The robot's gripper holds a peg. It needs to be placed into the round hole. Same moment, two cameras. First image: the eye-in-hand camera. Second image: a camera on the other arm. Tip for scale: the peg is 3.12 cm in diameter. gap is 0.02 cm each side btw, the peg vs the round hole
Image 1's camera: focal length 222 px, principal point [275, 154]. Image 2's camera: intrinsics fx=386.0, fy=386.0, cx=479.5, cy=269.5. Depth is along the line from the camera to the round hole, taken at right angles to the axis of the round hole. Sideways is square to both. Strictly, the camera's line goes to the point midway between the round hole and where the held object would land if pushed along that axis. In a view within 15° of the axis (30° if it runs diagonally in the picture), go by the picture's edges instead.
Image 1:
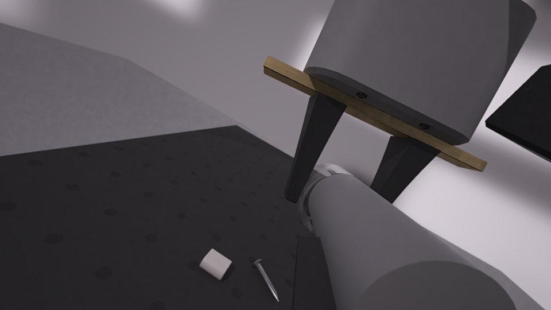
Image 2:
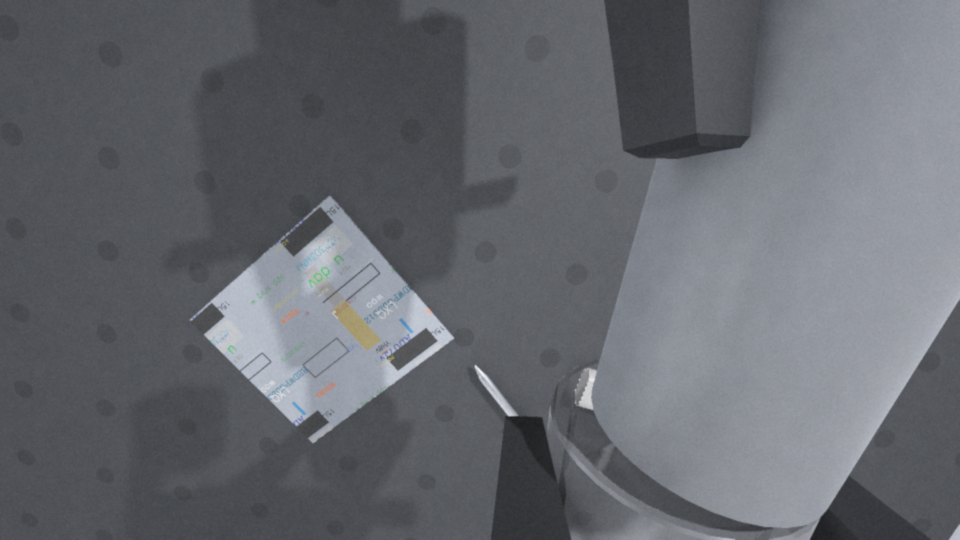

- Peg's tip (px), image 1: [339, 204]
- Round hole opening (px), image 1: [336, 209]
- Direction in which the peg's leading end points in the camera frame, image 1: [0.05, -0.13, 0.99]
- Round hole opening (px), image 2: [671, 423]
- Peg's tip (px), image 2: [697, 425]
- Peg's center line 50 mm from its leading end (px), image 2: [855, 45]
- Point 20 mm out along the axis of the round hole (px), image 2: [702, 311]
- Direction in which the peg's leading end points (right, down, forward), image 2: [-0.13, 0.93, 0.35]
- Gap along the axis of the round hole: 3.1 mm
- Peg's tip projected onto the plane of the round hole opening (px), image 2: [692, 441]
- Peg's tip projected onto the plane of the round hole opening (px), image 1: [337, 201]
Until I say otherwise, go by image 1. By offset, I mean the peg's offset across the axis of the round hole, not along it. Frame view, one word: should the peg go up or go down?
down
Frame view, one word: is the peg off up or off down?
up
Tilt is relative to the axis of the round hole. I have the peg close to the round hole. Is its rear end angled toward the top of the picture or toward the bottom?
Top
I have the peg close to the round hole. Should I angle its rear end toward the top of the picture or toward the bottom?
Bottom
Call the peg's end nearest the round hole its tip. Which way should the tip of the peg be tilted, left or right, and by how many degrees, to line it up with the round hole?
Left, 4 degrees
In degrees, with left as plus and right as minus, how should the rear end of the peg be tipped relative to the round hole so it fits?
-4°
